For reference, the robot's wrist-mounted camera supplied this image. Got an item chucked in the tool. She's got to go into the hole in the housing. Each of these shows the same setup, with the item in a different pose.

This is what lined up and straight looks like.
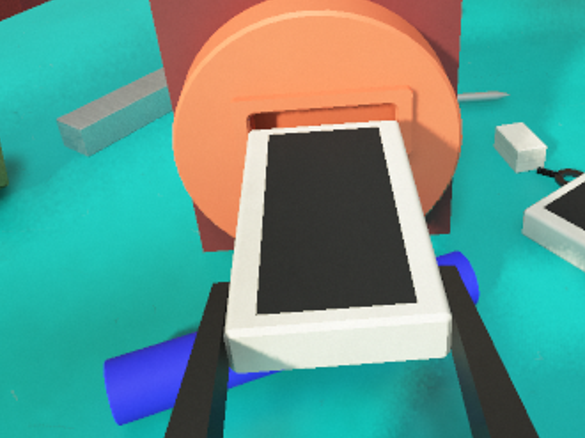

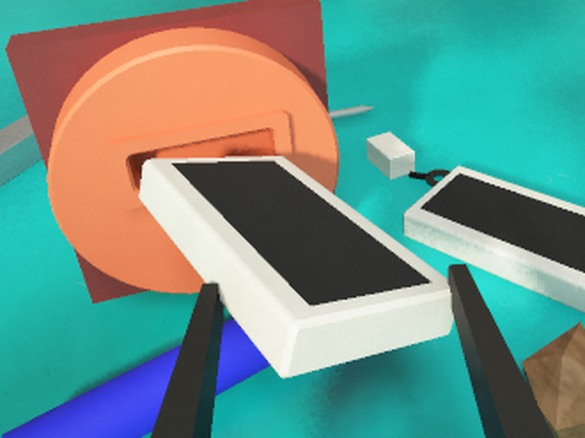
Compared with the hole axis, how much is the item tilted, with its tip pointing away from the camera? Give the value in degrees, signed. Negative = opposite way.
1

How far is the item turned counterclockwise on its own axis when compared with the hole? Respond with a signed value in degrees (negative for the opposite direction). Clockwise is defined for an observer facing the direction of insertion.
-19
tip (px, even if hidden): (215, 176)
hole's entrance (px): (205, 161)

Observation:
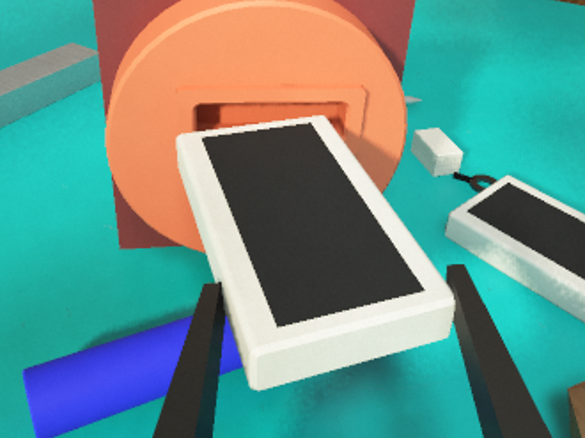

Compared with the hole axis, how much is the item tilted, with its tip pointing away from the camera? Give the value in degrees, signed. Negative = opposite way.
-3

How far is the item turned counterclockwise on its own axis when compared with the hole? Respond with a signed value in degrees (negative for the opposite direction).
2
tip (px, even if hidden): (253, 140)
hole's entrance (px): (272, 124)

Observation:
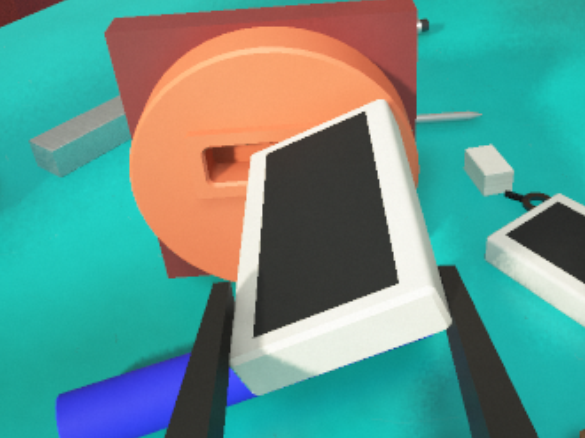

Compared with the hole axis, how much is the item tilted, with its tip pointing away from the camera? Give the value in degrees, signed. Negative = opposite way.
0

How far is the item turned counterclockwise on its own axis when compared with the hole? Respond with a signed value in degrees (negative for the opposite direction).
22
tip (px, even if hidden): (324, 141)
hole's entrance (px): (279, 162)

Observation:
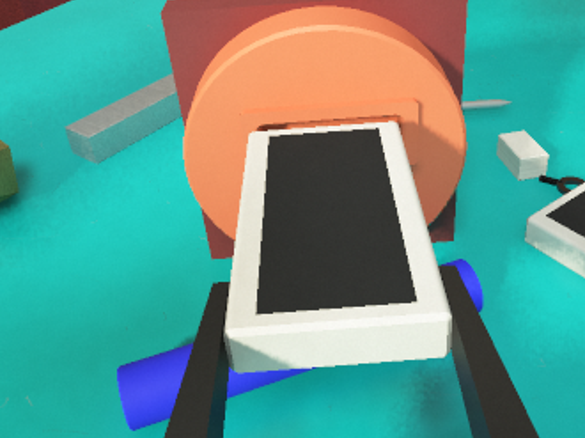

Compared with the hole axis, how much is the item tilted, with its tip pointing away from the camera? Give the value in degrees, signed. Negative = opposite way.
0

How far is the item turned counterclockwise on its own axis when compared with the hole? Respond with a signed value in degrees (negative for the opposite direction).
0
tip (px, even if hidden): (324, 143)
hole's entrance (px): (331, 140)

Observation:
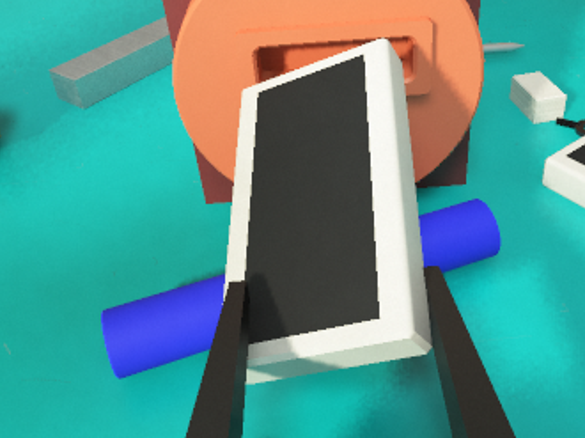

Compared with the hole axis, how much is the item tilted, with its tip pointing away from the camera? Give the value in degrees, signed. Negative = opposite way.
-20

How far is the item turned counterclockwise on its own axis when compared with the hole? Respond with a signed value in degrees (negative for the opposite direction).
25
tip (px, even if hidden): (320, 76)
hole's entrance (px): (335, 65)

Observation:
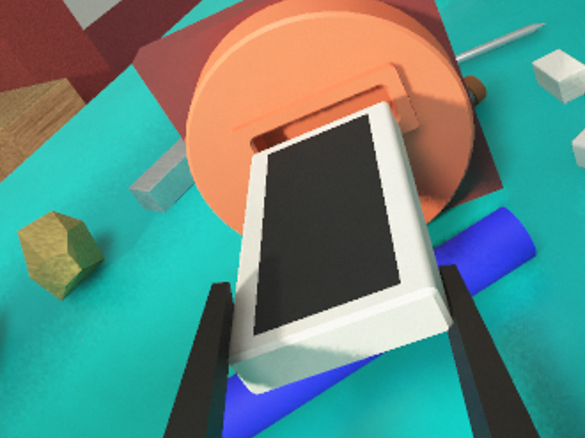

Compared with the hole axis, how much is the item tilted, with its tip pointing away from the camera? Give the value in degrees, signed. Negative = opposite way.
1

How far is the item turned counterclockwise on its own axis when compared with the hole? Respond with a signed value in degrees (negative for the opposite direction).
0
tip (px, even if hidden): (325, 143)
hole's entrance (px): (324, 130)
